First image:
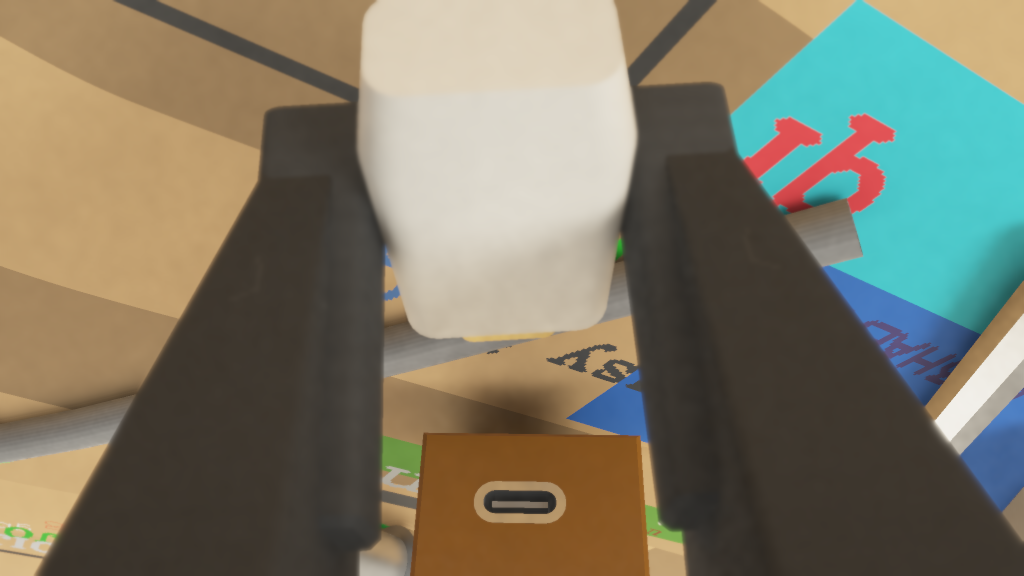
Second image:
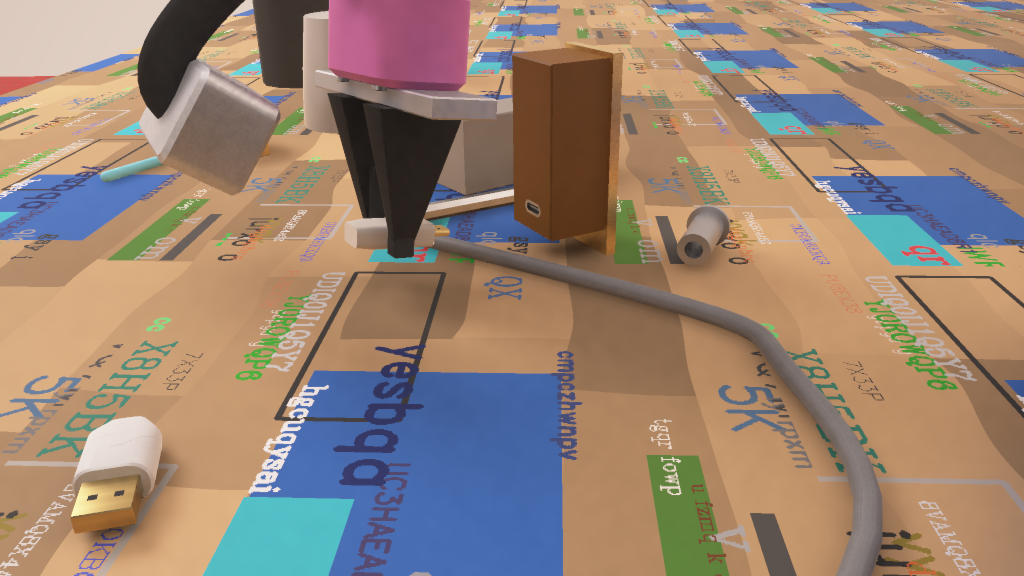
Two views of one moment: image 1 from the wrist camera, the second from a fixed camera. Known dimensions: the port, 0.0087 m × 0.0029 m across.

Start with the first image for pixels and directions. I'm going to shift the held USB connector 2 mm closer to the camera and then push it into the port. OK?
Not yet. Tilt the held USB connector's tail end 8° farther from the camera, pivoting on its tip. Roll it 4° clockwise, as seen from its tail end. Then make that move, and push it straight in.
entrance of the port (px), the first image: [519, 502]
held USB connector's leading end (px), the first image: [508, 327]
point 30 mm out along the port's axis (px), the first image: [513, 376]
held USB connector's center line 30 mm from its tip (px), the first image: [494, 94]
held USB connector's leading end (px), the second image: [445, 230]
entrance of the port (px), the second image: [532, 208]
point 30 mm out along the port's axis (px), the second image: [459, 222]
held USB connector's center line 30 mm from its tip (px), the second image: [362, 234]
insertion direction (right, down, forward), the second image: [0.87, -0.21, 0.44]
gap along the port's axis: 36 mm
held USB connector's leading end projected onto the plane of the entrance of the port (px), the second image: [533, 212]
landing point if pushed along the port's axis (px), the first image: [516, 490]
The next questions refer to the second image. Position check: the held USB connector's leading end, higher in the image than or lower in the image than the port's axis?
lower
